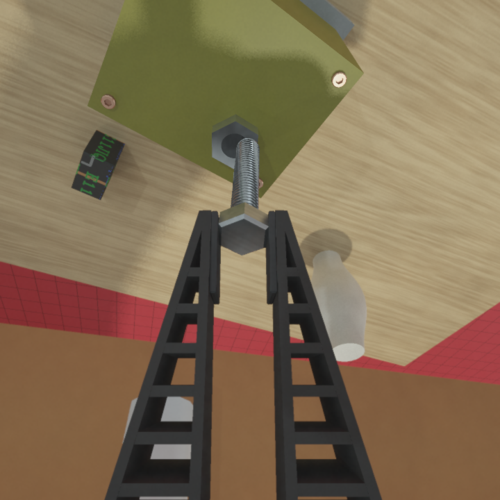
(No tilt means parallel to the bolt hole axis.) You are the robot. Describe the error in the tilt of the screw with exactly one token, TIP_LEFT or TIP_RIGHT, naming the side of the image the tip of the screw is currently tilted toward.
TIP_RIGHT
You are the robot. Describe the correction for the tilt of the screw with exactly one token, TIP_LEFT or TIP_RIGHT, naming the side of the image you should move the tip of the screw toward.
TIP_LEFT
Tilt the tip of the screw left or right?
Left
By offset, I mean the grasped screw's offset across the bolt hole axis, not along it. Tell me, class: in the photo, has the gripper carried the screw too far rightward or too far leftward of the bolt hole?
It has carried it too far rightward.
